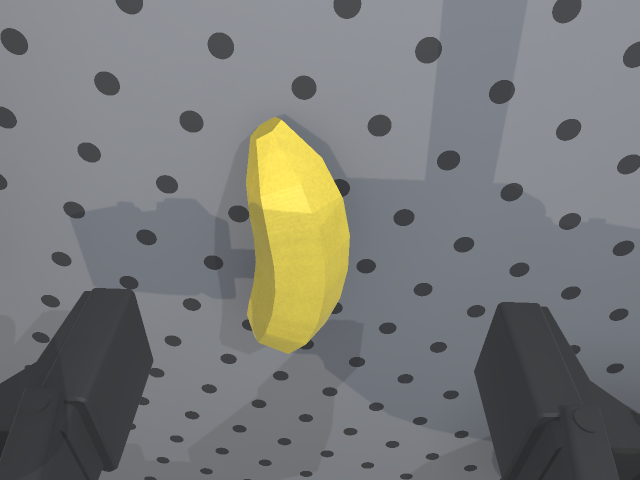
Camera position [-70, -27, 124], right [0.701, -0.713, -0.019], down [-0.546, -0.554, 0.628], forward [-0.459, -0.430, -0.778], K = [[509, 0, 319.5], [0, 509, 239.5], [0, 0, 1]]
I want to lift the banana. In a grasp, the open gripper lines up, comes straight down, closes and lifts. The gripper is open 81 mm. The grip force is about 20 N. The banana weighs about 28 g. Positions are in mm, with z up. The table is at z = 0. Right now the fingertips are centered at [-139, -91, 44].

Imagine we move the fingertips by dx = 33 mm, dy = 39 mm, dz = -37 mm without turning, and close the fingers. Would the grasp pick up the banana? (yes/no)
no

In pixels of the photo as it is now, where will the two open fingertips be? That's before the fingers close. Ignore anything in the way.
[123, 58] and [472, 70]

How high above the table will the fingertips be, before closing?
7 mm

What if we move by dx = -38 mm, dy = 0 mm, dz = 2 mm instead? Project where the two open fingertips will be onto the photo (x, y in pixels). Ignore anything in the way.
[66, 398] and [365, 408]

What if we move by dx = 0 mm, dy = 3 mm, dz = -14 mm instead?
[149, 279] and [464, 290]

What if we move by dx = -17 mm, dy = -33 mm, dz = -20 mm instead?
[225, 355] and [484, 363]
